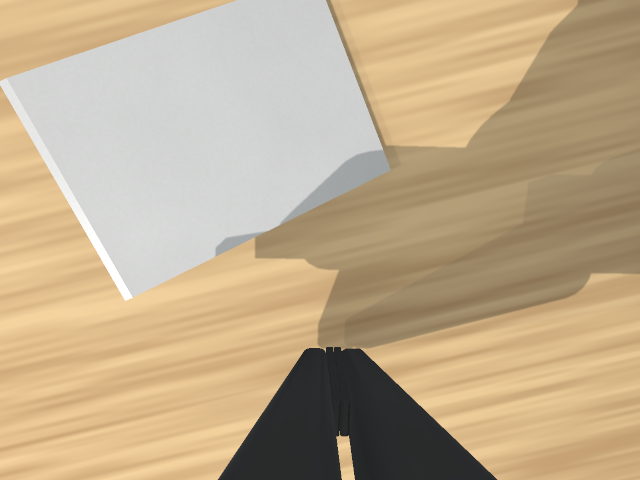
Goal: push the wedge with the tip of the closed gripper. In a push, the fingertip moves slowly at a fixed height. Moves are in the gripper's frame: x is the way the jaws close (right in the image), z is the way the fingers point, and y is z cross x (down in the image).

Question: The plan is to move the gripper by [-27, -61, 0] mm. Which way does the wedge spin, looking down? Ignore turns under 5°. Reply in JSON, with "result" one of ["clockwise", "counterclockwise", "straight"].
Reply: {"result": "counterclockwise"}
